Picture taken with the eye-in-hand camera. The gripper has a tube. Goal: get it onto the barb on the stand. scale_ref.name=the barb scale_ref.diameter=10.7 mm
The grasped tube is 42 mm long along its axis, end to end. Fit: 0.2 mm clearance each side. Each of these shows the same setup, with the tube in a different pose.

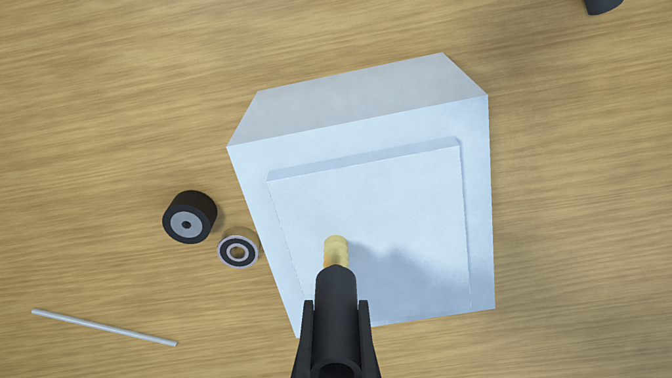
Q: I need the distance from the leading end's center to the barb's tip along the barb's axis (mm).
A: 5 mm

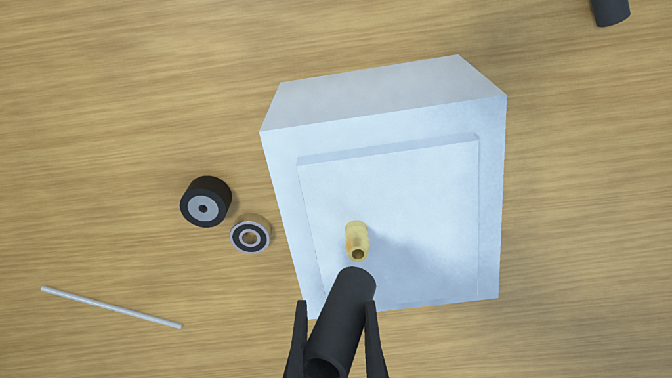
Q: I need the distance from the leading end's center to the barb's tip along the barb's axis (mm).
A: 18 mm
